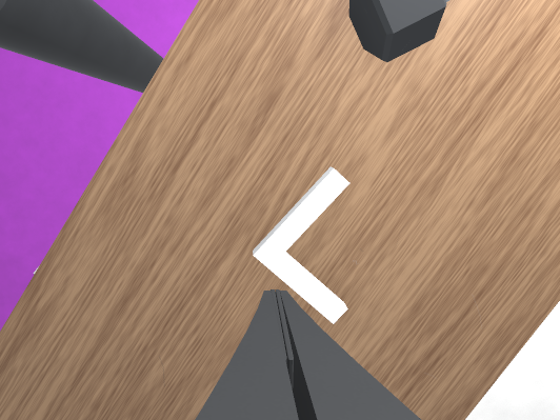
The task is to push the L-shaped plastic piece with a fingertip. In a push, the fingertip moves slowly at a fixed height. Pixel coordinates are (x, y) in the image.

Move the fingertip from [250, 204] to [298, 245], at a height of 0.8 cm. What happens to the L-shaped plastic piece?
It slides along with almost no turn.
